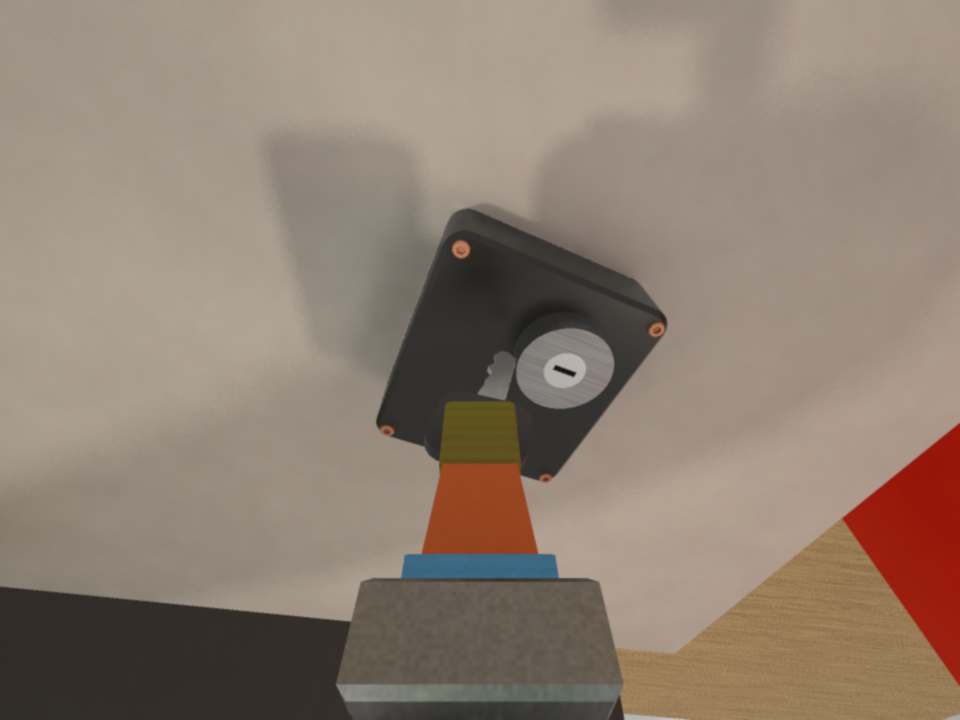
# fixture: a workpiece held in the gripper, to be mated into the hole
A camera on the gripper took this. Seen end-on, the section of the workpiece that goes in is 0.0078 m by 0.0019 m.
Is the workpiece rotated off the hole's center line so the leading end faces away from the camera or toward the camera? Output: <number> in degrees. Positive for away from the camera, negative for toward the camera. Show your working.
Leading end at (504,354)
20 mm back along its center line: (493,389)
If it were straight, that would be at (508,393)
The difference has a component of 5.5 px toward the camera
At about 2.92 px/mm, that's 5.5 / 2.92 = 1.9 mm
Its back end leans asin(1.9 / 20) = 5° that way, so its leading end points away from the camera
=> 5

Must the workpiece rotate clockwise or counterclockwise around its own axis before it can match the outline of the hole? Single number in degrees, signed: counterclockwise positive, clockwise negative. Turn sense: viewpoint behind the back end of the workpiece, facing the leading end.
-16

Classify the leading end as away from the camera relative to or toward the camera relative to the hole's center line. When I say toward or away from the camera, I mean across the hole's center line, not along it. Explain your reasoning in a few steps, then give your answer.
Leading end at (504,354), hole at (564,371)
Gap along the axis ≈ 2.1 mm
Pushed straight in, it lands at (504,350)
Its miss has a component of 31.3 px toward the camera
Scale that way ≈ 2.56 px/mm
Offset = 31.3 / 2.56 = 12.2 mm
=> toward

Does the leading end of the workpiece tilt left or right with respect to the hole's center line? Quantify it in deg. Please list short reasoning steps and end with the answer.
Leading end at (504,354)
20 mm back along its center line: (493,389)
If it were straight, that would be at (508,393)
The difference has a component of 13.6 px left
At about 3.63 px/mm, that's 13.6 / 3.63 = 3.7 mm
Its back end leans asin(3.7 / 20) = 11° that way, so its leading end points right
=> 11° right

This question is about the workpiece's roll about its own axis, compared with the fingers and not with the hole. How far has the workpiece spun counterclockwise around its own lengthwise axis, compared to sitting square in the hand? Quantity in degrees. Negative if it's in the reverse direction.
-7

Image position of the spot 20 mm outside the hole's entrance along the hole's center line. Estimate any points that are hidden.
(576,410)

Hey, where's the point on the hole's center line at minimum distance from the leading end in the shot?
(565,374)
